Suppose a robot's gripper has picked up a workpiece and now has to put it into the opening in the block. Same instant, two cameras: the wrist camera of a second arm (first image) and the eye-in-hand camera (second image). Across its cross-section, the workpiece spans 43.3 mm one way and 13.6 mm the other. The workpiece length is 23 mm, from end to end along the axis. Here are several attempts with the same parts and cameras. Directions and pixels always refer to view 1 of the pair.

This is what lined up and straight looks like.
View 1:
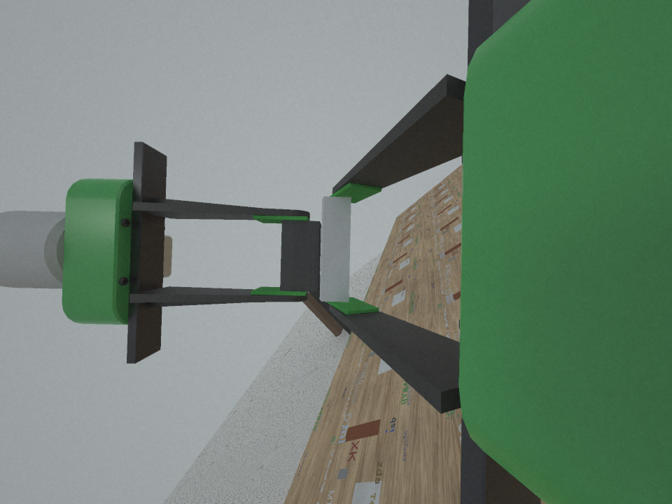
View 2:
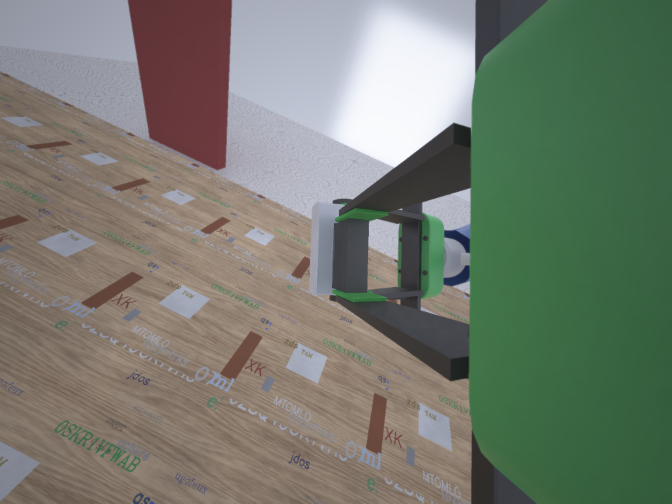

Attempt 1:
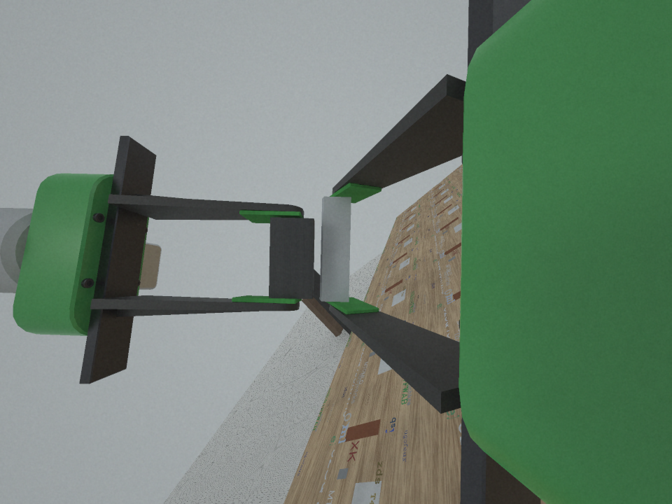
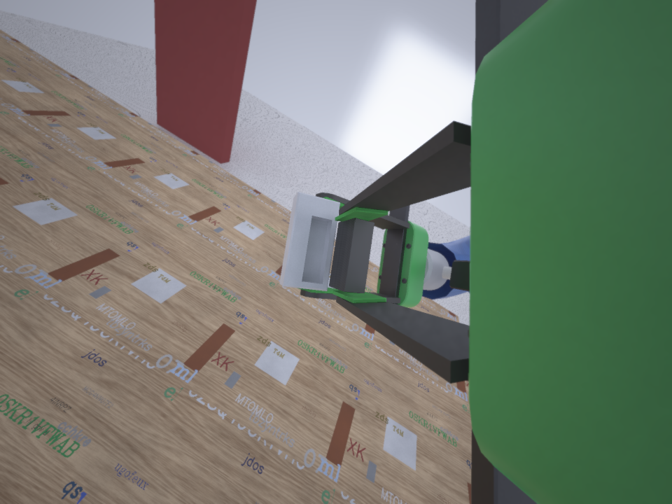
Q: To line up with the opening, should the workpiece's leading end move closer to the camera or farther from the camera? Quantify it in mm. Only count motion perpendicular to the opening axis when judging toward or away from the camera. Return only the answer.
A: 17.1 mm farther
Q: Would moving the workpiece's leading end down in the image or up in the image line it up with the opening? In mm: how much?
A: 1.3 mm up
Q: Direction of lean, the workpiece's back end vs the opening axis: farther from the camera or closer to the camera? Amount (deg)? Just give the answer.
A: 4 deg closer
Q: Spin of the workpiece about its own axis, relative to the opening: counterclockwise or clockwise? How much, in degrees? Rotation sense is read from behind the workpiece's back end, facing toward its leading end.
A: 0 deg
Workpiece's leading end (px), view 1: (313, 258)
